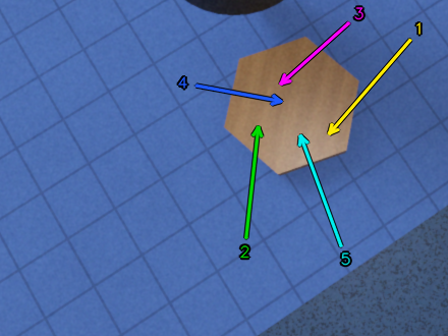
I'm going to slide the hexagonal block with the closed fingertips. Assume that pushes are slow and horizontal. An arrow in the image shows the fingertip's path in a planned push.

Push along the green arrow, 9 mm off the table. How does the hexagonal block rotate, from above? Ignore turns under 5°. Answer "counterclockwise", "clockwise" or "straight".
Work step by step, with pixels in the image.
The push goes from [246, 237] to [258, 127].
In the image, it goes mostly up.
The center of mass is at [292, 106].
The push's line passes left of the center of mass.
Pushing up, left of the center of mass, turns it clockwise.
Answer: clockwise
